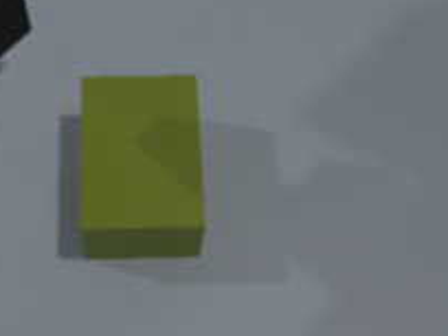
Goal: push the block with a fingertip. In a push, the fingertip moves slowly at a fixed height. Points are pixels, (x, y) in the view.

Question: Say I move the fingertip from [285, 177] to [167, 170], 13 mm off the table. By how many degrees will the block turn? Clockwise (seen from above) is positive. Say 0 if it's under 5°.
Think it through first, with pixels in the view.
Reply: In the view, it goes mostly left.
The center of mass is at [141, 167].
The push's line passes through the center of mass.
Pushing left, through the center of mass, slides it with almost no turn.
Answer: 0
